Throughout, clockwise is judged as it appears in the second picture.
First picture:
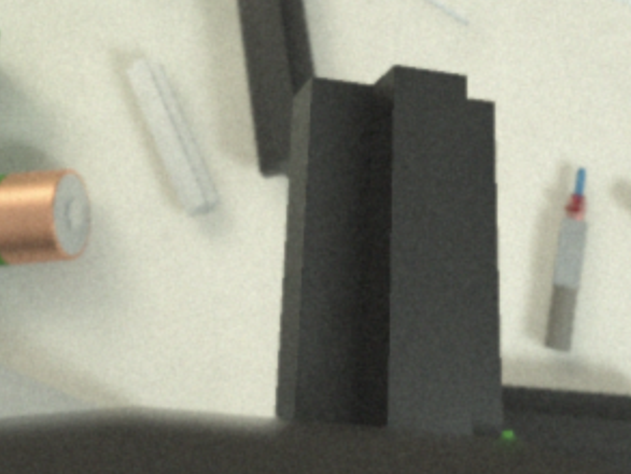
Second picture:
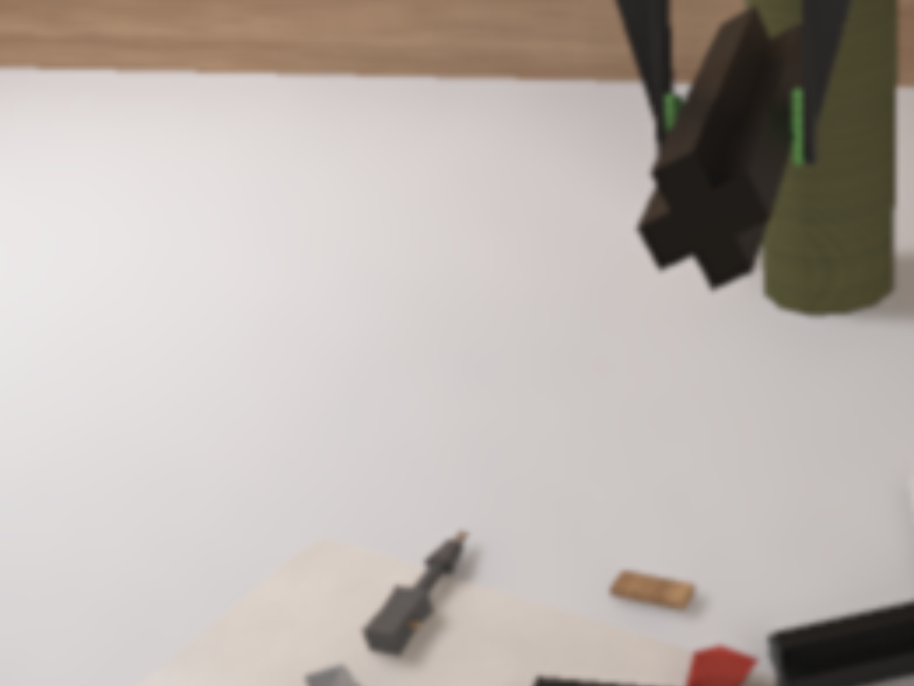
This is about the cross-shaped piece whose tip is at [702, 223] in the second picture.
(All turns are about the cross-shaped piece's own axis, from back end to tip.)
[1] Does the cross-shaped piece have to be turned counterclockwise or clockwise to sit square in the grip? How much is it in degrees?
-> 23° clockwise
